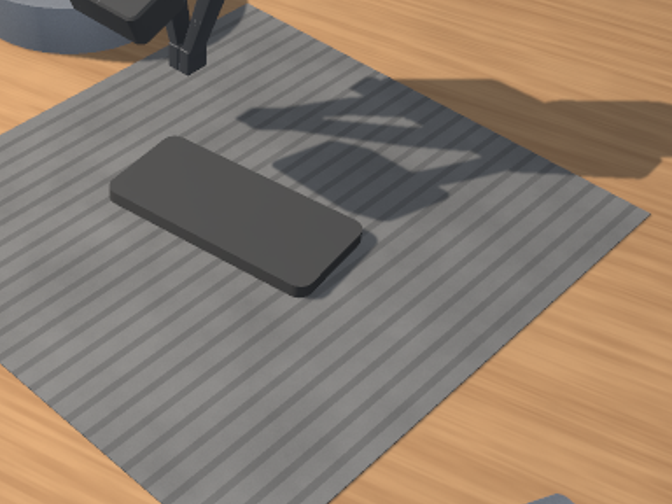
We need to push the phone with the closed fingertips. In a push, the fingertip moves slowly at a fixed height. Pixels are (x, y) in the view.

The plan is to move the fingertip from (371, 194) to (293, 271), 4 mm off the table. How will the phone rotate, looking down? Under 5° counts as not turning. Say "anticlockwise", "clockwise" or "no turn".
clockwise
